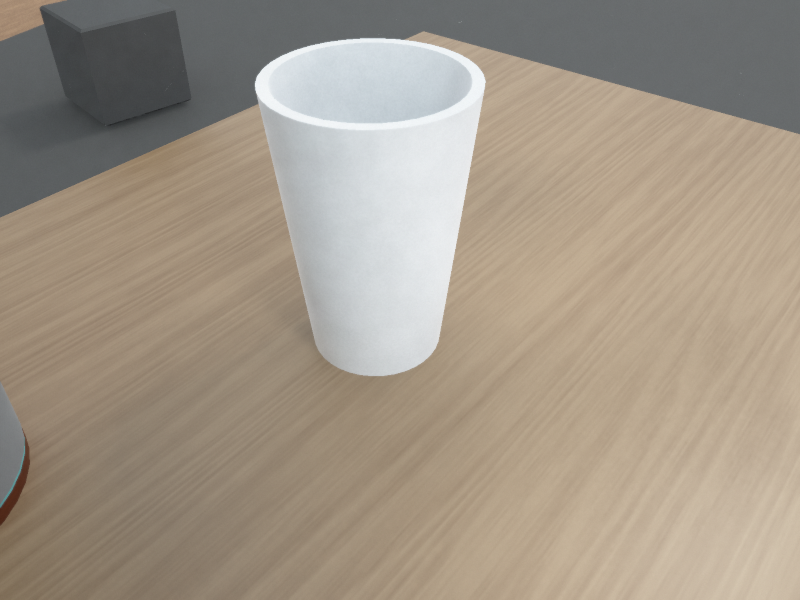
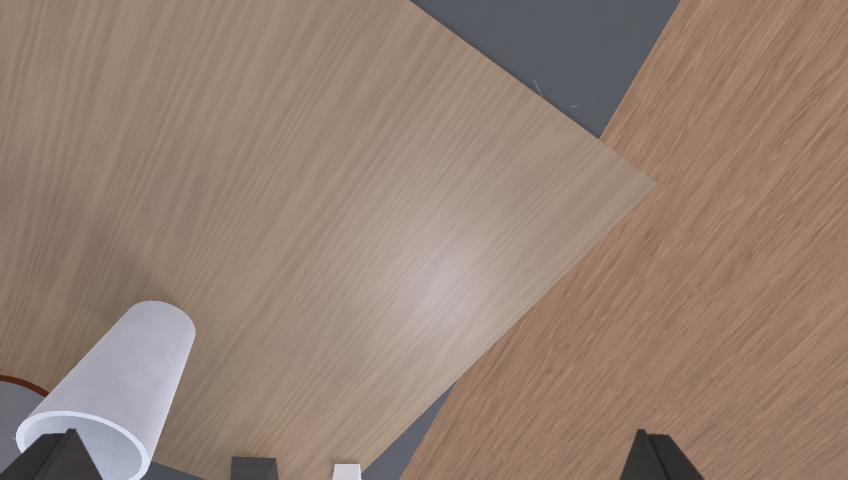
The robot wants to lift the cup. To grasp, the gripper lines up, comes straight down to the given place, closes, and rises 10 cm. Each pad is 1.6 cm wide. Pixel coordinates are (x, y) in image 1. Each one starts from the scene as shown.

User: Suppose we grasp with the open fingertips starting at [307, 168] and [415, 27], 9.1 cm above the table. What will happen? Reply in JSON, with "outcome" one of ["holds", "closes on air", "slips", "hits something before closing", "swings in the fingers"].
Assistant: {"outcome": "holds"}

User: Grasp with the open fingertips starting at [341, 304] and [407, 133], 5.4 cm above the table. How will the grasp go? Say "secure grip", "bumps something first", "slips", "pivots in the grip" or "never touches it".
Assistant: secure grip

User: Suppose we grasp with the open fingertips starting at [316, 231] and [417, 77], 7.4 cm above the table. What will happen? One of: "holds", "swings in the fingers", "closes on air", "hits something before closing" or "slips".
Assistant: holds

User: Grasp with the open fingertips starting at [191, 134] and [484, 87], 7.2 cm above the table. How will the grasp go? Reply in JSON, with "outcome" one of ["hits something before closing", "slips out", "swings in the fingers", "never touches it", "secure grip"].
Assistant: {"outcome": "slips out"}

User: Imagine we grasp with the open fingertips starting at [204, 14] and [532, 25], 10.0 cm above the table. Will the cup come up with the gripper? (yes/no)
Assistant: no

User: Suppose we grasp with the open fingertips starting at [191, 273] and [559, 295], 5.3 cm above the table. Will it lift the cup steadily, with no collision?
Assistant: No.

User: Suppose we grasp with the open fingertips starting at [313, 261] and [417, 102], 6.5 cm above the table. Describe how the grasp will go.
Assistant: It's held firmly, and lifts cleanly.

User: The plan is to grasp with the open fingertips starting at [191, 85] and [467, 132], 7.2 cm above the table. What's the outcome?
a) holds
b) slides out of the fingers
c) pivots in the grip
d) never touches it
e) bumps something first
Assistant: e
